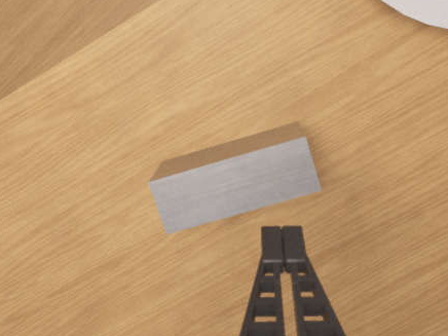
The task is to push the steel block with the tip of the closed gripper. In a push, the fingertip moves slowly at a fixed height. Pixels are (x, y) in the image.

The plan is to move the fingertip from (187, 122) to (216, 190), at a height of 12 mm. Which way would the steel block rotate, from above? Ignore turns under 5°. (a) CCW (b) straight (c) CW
a

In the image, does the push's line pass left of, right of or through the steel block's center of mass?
Left of it

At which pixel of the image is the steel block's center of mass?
(236, 174)

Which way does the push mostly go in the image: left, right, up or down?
down
